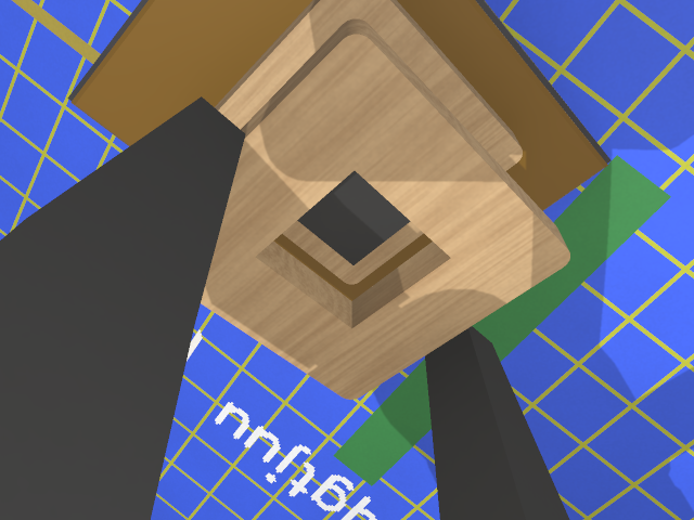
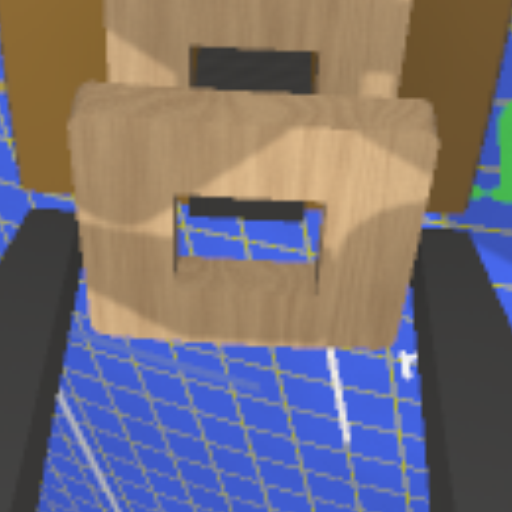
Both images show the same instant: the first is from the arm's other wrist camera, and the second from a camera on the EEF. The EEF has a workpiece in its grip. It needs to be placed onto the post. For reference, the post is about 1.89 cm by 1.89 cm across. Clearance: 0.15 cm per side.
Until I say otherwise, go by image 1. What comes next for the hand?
It's lined up and straight, so guide it straight on.
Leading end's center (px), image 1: x=352, y=231
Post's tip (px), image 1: x=354, y=205
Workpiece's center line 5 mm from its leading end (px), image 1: x=353, y=249
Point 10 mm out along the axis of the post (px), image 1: x=355, y=238
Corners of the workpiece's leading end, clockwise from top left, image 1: x=356, y=9, x=563, y=232, x=350, y=374, x=142, y=230
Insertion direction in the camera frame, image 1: [0.00, -0.60, 0.80]
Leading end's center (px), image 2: x=249, y=214
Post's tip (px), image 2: x=247, y=179
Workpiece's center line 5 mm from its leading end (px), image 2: x=248, y=238
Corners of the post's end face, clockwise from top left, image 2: x=187, y=132, x=312, y=138, x=303, y=222, x=188, y=216
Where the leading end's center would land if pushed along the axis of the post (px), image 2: x=250, y=183
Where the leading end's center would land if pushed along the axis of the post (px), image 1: x=352, y=210
